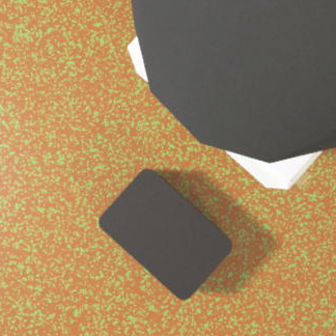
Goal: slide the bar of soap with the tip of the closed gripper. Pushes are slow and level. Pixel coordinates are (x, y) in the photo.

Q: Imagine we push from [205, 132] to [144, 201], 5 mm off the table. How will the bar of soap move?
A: It slides, and turns counterclockwise by about 25° (seen from above).
